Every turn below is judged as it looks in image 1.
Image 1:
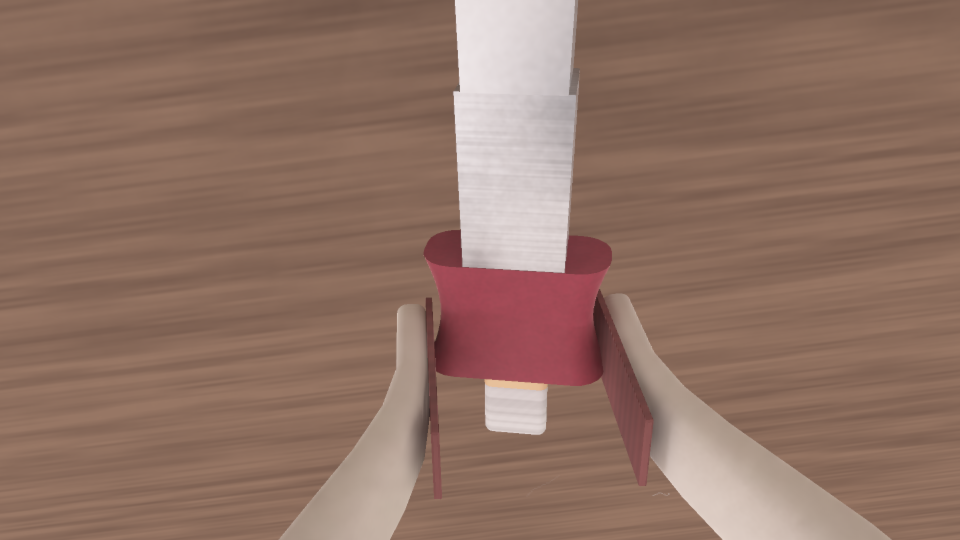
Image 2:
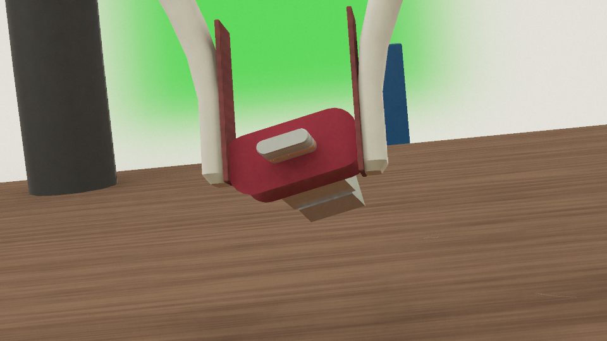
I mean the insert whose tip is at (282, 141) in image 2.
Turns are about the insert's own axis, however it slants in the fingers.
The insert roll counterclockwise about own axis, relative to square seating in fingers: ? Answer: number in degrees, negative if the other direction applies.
-13
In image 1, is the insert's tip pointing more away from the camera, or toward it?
away
